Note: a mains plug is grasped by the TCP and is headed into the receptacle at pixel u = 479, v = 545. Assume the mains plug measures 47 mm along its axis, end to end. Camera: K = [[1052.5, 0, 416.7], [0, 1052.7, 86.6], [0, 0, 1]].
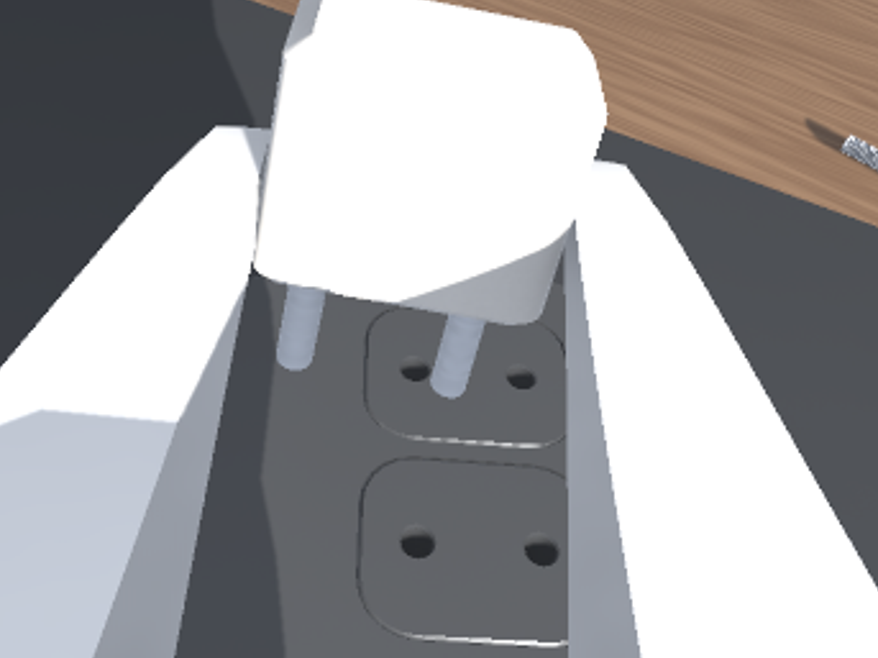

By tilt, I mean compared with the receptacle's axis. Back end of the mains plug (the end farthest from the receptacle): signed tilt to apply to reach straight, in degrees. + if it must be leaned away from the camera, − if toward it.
-6°

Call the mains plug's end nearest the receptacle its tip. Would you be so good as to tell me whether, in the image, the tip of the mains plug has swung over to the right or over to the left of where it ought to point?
It has swung 3° over to the left.

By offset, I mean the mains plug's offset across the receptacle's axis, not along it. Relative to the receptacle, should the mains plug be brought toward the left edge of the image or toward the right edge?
It should be brought toward the right edge.

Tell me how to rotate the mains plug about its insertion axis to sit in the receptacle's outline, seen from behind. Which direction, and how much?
Counterclockwise, 4 degrees

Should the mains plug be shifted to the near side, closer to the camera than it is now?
No

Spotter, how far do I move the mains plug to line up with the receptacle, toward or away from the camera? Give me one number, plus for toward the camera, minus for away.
-10.0 mm

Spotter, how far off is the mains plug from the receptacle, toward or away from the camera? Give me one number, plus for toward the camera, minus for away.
+10.0 mm
